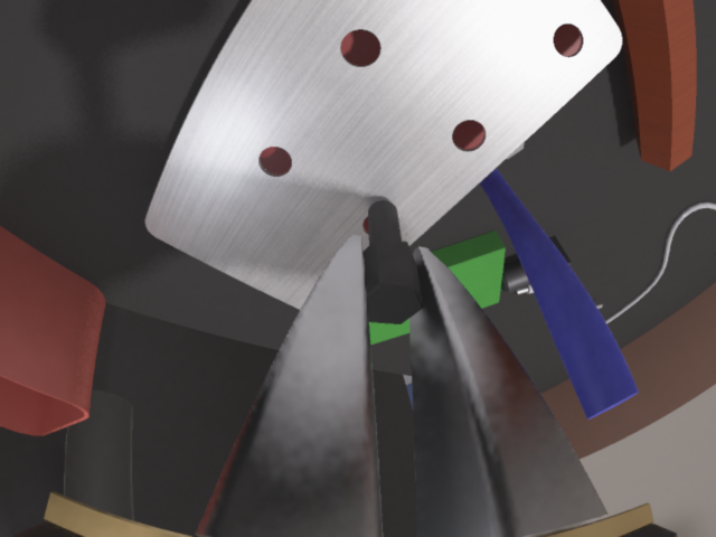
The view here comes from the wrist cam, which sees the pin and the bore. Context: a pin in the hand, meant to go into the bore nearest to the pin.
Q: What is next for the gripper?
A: Move the pin 2 mm left and 8 mm to the far side. Then slide it straight in.

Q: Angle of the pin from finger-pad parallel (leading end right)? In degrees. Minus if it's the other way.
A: 0

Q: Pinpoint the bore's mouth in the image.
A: (378, 225)

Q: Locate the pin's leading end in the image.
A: (382, 212)

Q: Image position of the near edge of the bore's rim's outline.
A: (377, 212)

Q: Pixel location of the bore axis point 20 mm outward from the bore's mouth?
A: (380, 262)

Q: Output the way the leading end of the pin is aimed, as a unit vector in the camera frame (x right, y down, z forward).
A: [0.00, -0.69, 0.72]

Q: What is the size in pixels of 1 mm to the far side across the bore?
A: 2.2

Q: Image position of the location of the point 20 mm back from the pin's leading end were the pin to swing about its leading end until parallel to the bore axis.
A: (385, 250)

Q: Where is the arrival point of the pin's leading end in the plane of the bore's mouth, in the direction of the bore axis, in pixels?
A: (382, 207)
